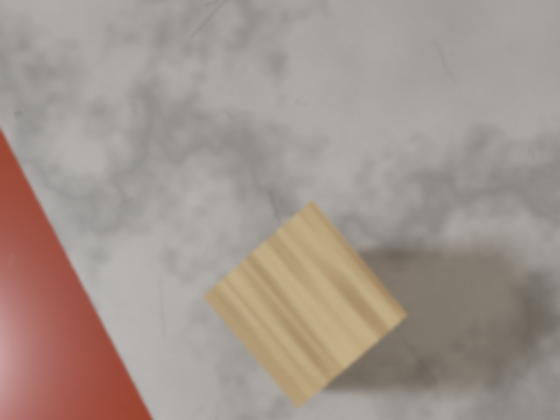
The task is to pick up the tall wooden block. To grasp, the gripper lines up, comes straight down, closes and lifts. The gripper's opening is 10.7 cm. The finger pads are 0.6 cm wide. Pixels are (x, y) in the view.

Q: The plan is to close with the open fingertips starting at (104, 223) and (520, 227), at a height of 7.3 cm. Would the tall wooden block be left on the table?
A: Yes.
